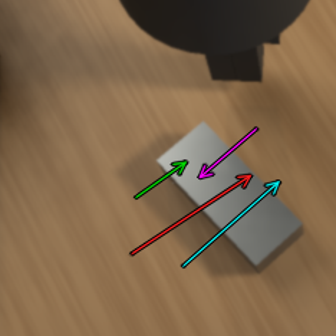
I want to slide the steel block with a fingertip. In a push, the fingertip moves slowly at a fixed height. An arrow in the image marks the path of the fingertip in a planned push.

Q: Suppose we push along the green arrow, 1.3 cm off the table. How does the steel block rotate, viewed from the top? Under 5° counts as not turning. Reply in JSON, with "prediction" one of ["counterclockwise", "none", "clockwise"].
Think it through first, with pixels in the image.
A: The push goes from [135, 197] to [185, 162].
In the image, it goes mostly right.
The center of mass is at [231, 197].
The push's line passes above the center of mass.
Pushing right, above the center of mass, turns it clockwise.
Answer: {"prediction": "clockwise"}
